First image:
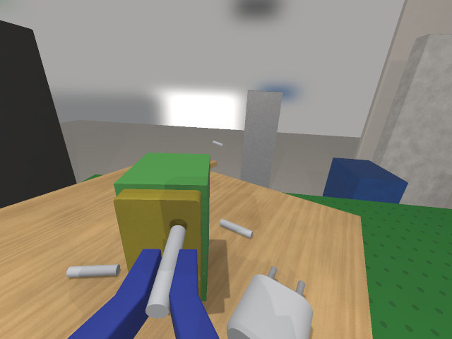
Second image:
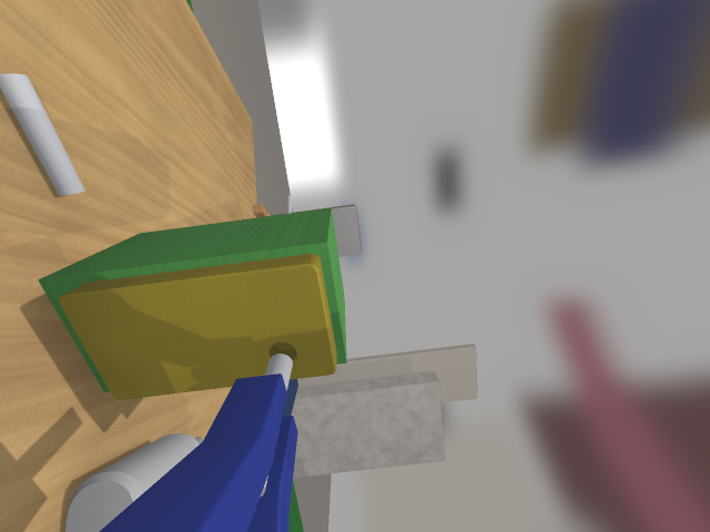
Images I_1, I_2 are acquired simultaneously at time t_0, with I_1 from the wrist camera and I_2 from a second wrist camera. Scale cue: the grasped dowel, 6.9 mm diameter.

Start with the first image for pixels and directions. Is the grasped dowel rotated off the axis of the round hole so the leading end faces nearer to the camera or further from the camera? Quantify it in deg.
0 degrees
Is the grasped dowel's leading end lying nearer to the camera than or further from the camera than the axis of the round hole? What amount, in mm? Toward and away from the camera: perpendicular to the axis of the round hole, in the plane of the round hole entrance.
nearer, 0.2 mm
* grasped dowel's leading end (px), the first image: [178, 231]
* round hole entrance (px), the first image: [178, 226]
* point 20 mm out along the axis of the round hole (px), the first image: [168, 262]
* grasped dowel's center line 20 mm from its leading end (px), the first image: [168, 269]
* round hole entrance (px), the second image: [282, 354]
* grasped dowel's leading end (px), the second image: [281, 363]
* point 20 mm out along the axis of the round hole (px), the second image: [267, 410]
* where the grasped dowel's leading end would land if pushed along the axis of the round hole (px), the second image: [282, 356]
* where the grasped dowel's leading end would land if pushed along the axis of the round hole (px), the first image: [179, 226]
